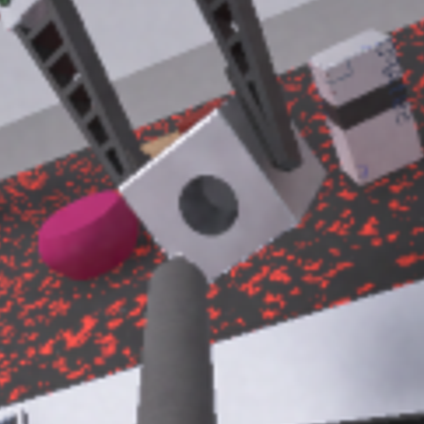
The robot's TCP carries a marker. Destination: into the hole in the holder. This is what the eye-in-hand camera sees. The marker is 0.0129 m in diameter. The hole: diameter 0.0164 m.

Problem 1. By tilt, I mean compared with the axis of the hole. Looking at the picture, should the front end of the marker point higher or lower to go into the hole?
higher

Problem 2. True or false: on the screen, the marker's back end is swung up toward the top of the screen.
True

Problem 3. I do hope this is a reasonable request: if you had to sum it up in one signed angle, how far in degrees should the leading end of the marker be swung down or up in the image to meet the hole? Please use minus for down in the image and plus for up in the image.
+2°

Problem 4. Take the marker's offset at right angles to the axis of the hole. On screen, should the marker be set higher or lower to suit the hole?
higher

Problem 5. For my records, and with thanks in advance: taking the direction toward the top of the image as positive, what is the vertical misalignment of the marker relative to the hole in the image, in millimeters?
-3.0 mm

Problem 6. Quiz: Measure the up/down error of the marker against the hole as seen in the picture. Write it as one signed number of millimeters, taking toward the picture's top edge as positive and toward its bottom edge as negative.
-3.0 mm

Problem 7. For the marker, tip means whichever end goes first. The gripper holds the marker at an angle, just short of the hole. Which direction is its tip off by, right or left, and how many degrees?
Left, 17 degrees
